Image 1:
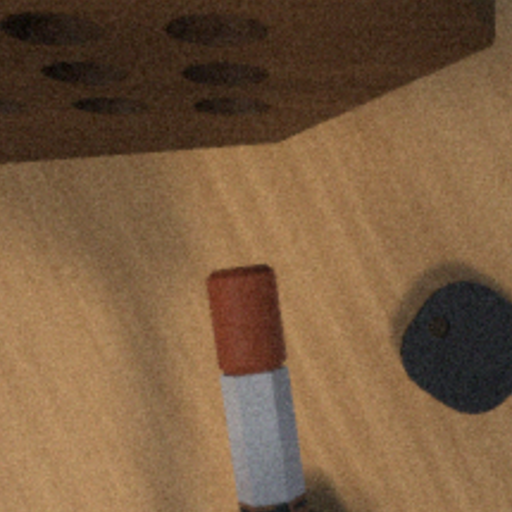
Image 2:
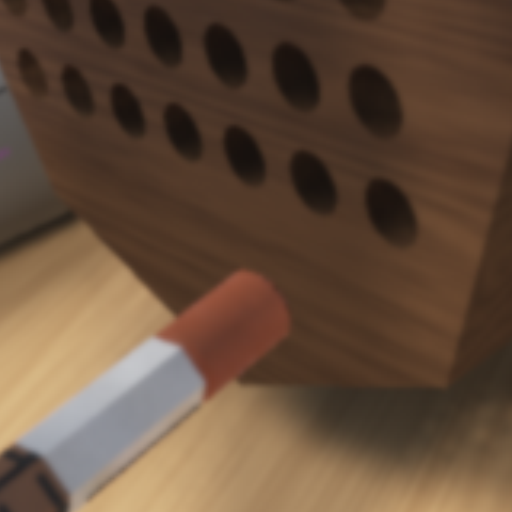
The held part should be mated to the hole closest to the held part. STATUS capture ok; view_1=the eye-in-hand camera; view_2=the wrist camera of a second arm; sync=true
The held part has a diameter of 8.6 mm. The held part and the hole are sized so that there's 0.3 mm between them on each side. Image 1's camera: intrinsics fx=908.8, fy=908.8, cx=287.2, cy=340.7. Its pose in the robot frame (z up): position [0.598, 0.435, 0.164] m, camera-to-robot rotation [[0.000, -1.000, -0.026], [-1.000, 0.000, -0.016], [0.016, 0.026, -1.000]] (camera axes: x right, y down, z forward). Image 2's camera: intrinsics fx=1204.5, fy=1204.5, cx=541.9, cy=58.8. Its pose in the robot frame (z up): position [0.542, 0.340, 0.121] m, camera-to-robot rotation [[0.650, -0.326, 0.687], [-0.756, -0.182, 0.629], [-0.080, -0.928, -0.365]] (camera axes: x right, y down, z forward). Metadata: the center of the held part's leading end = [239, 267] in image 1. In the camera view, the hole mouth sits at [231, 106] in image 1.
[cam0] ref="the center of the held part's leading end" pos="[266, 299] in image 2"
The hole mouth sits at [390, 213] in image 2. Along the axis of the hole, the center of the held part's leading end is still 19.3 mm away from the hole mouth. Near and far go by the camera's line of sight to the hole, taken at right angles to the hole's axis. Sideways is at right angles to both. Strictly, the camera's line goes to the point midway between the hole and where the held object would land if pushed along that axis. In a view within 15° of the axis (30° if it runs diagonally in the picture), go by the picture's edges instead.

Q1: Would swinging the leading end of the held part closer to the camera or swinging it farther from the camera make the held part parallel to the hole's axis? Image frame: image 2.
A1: Closer
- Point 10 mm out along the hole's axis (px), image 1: [231, 189]
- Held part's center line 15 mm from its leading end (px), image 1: [256, 386]
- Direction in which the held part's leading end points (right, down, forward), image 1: [-0.14, -0.99, -0.10]
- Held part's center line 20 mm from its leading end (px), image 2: [120, 416]
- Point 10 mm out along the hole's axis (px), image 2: [326, 249]
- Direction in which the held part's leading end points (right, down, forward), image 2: [0.53, -0.42, 0.74]
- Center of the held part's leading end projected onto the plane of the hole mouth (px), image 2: [396, 224]
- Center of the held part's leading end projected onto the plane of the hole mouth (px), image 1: [239, 109]

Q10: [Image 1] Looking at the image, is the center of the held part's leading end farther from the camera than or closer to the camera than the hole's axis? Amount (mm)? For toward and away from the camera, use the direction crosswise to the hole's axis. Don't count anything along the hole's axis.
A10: 1.3 mm farther

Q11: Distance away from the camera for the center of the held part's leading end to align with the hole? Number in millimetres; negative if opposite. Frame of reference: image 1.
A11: -1.3

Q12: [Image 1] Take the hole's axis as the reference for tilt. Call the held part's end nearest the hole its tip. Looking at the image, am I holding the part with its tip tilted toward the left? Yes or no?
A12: Yes
